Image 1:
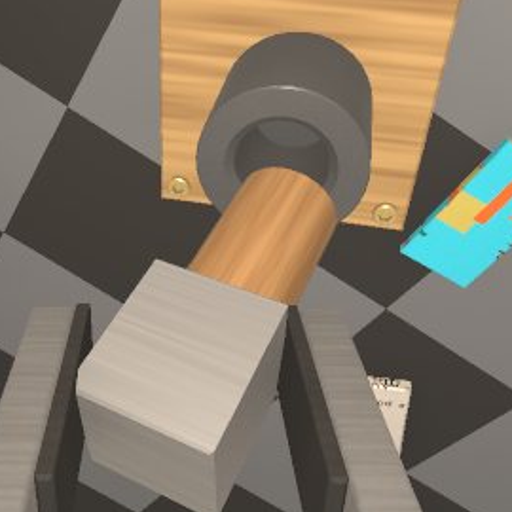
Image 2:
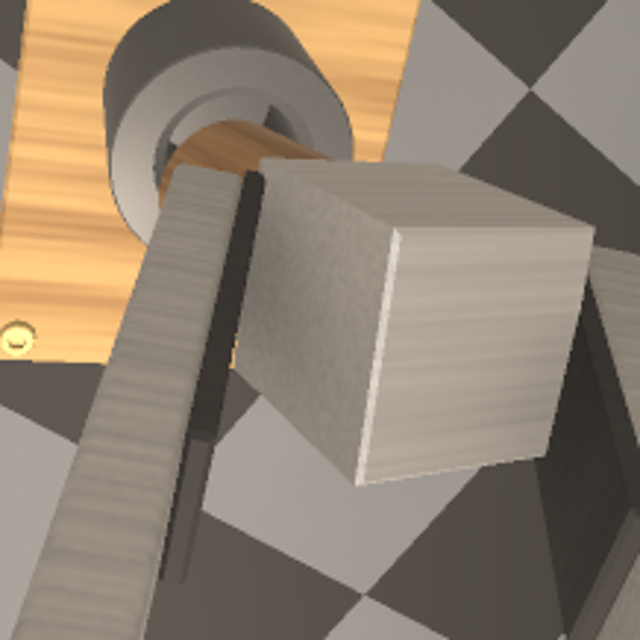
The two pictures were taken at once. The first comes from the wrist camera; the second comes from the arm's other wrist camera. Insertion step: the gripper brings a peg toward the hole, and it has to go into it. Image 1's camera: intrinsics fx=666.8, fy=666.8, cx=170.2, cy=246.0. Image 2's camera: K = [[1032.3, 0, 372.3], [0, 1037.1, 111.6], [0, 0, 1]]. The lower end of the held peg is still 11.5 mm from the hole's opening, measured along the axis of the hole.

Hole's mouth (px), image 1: (280, 168)
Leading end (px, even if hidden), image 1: (290, 203)
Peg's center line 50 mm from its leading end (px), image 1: (172, 407)
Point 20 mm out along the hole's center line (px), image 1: (267, 221)
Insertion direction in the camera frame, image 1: [0.24, -0.59, 0.77]
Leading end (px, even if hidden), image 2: (224, 188)
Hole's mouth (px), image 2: (235, 164)
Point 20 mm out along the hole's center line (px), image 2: (257, 222)
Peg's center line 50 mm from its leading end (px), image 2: (427, 316)
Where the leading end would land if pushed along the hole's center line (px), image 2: (213, 157)
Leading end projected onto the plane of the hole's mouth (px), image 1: (296, 173)

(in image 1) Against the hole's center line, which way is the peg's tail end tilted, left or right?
Left

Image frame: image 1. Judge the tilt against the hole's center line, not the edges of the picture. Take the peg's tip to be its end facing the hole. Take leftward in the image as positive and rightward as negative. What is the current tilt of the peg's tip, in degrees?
-13°

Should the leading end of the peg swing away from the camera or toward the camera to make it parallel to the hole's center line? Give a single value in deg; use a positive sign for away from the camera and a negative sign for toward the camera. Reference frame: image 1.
12

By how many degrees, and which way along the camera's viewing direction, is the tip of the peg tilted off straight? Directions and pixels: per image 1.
12° toward the camera

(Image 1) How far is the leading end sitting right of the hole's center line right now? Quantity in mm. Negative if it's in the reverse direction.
3.4

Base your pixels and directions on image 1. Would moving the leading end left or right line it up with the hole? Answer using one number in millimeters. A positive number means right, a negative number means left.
-3.4

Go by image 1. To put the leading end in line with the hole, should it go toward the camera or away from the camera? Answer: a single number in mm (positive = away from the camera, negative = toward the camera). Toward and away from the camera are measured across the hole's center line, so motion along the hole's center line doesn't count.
-0.5

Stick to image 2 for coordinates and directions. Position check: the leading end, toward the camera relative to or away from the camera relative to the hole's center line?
Toward

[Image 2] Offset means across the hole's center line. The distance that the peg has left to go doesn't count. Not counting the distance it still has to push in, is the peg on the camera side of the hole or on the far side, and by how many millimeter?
On the camera side, 2.2 mm.
